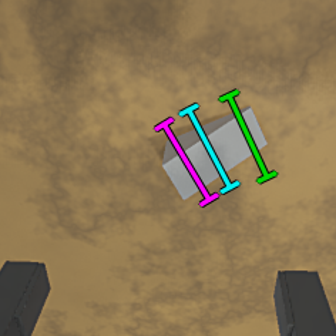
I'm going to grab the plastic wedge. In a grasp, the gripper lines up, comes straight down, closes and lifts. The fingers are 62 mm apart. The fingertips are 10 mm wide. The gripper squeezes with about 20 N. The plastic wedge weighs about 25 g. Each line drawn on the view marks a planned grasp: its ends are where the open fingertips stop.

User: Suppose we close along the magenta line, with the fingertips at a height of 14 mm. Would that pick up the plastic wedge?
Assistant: Yes
